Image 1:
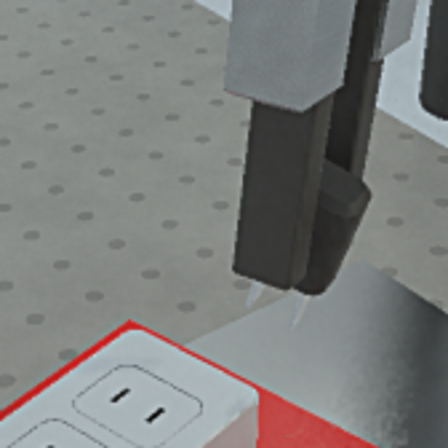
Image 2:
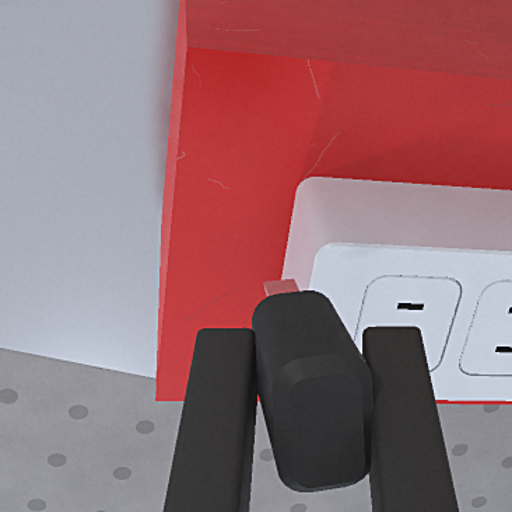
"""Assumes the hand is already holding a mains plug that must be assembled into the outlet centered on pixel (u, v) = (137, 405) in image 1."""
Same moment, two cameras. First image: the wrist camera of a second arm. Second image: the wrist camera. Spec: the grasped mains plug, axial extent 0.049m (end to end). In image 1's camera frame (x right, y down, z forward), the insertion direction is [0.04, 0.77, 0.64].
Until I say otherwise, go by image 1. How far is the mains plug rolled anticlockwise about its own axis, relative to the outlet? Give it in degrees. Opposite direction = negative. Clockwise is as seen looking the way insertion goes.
9
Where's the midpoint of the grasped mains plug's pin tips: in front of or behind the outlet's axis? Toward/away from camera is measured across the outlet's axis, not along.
behind
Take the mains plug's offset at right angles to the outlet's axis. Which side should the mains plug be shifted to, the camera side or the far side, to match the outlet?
The camera side, 17.3 mm.
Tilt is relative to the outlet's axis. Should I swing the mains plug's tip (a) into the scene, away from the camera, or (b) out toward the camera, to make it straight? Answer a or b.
b
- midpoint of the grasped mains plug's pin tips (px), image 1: [272, 312]
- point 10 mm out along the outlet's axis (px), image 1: [136, 376]
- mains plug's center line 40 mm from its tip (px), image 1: [316, 203]
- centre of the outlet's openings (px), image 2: [405, 327]
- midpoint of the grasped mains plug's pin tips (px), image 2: [280, 311]
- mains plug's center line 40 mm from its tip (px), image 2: [316, 403]
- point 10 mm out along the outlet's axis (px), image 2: [415, 353]
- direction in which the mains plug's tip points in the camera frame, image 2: [-0.18, -0.20, 0.96]
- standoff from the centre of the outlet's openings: 18.3 mm
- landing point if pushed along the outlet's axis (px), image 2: [271, 262]
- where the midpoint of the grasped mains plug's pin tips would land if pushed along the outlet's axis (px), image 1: [270, 364]
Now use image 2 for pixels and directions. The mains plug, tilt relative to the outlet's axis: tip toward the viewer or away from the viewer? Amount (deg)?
away, 15°
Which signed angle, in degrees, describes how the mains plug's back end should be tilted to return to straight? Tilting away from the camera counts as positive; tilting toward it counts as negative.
+15°
